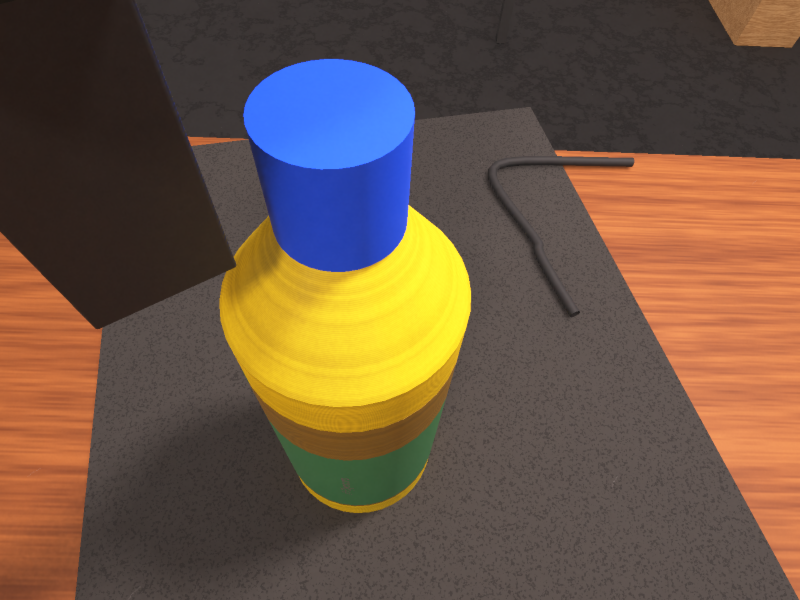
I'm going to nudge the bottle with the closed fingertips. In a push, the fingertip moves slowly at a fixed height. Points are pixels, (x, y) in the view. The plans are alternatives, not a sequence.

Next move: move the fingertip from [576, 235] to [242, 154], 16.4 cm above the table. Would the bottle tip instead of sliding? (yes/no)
yes

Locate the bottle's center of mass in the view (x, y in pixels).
[355, 372]

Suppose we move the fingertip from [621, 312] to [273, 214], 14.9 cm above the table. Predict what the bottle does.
It starts to tip over.
